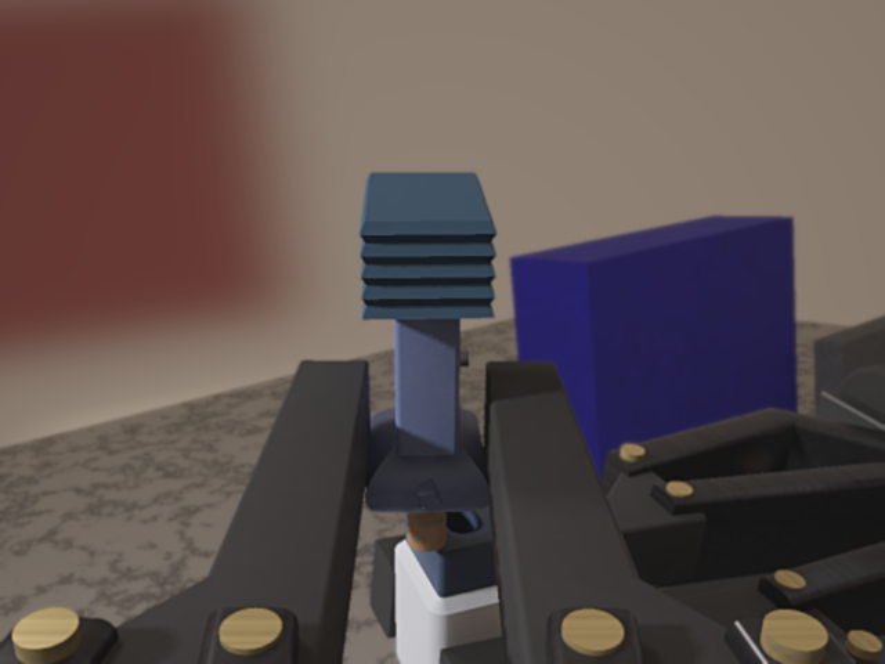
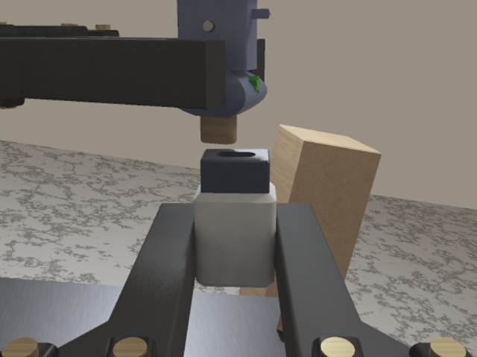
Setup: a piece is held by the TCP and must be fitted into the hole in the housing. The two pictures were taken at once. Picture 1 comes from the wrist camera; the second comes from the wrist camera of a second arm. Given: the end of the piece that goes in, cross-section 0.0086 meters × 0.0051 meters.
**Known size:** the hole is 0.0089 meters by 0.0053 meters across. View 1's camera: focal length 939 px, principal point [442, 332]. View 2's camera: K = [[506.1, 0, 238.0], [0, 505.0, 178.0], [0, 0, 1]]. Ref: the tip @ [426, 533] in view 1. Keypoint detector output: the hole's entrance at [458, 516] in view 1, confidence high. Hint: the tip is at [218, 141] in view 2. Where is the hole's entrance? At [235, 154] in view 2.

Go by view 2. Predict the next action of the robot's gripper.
Twist the piece 18.4 degrees counterclockwise, as seen from its rear end. Move the piece 4.0 mm right and 6.8 mm toward the camera. Then slide it straight in.
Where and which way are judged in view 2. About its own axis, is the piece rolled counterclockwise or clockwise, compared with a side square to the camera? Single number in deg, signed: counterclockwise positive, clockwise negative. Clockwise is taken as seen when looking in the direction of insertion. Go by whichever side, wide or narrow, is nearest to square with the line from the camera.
-22.7
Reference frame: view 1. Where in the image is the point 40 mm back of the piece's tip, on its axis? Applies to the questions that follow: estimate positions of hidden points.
[425, 250]
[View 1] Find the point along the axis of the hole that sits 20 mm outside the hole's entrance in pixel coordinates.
[461, 388]
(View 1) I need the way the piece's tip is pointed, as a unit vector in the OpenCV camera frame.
[0.00, 0.92, 0.39]
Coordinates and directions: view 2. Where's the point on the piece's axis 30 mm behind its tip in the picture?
[217, 7]
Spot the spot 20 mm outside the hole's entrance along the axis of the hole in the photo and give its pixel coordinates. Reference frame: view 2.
[236, 62]
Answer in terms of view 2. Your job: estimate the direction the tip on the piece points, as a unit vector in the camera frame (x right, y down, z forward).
[0.00, 0.96, 0.27]
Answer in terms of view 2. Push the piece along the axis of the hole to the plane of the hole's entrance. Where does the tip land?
[218, 147]
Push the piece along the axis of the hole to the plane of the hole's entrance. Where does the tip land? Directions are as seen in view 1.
[426, 542]
